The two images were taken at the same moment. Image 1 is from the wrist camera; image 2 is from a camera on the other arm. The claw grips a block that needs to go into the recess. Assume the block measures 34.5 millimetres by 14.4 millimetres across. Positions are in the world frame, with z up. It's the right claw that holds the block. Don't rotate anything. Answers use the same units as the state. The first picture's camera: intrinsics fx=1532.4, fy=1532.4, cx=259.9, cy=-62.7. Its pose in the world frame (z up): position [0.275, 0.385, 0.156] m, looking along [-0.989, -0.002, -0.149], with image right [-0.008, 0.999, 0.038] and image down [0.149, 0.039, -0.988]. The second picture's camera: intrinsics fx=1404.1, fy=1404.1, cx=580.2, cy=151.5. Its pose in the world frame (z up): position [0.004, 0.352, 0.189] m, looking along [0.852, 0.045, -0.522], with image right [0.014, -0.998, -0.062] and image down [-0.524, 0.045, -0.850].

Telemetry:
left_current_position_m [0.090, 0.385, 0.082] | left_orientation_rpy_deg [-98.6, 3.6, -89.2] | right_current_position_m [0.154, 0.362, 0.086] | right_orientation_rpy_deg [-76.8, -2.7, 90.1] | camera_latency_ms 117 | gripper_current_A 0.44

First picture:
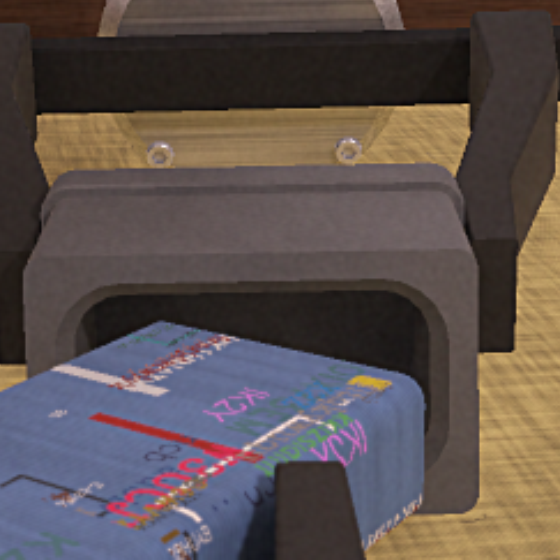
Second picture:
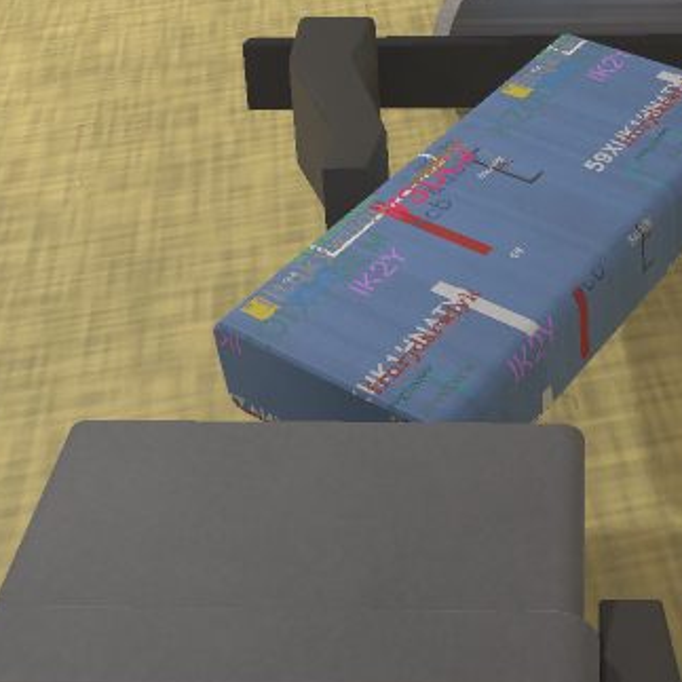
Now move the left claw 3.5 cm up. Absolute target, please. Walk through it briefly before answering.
Now at [0.090, 0.385, 0.082]
Move by [0.000, 0.000, 0.035]
x: 0.090 + 0.000 = 0.090
y: 0.385 + 0.000 = 0.385
z: 0.082 + 0.035 = 0.117
=> [0.090, 0.385, 0.117]

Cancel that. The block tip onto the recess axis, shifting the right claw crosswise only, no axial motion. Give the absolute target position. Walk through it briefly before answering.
Now at [0.154, 0.362, 0.086]
Move by [0.000, -0.003, -0.003]
x: 0.154 + 0.000 = 0.154
y: 0.362 - 0.003 = 0.359
z: 0.086 - 0.003 = 0.083
=> [0.154, 0.359, 0.083]
